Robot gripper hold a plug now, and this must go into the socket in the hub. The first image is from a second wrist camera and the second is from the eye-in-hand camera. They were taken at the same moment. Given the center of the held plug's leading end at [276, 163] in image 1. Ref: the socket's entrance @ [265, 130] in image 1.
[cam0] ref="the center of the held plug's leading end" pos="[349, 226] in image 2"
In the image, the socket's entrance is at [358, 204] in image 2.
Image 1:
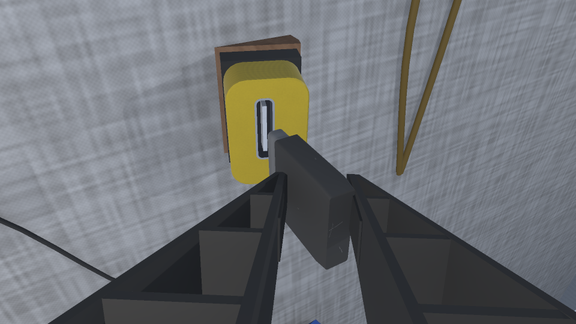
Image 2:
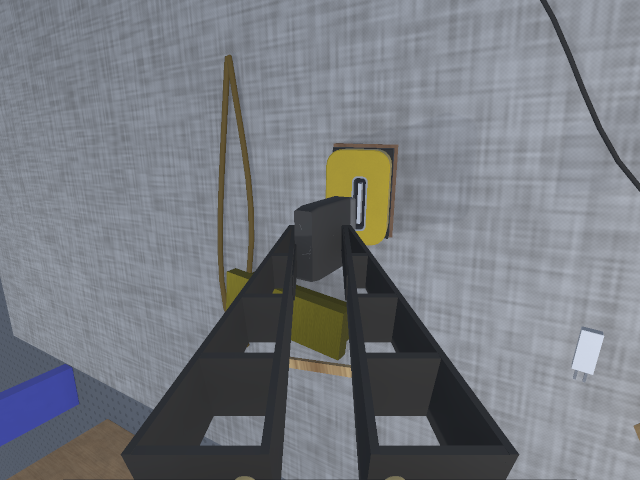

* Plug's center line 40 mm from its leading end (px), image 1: [328, 220]
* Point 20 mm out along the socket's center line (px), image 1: [270, 152]
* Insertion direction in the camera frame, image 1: [-0.18, -0.58, 0.80]
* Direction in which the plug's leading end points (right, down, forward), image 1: [-0.48, -0.49, 0.72]
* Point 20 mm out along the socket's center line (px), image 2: [354, 209]
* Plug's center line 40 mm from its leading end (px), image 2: [311, 243]
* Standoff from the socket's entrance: 37.9 mm
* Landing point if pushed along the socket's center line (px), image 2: [358, 213]
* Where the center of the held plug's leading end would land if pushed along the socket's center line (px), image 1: [264, 119]

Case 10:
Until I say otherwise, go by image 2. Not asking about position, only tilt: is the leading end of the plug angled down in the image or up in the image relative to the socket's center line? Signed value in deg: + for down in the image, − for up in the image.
-1

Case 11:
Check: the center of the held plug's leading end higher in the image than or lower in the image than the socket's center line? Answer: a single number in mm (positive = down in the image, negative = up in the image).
+6.3

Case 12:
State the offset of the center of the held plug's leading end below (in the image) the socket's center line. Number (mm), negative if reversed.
+6.3

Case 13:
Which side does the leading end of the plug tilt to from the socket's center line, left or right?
Right

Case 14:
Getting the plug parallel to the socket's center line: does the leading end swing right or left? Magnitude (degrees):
Left, 19°
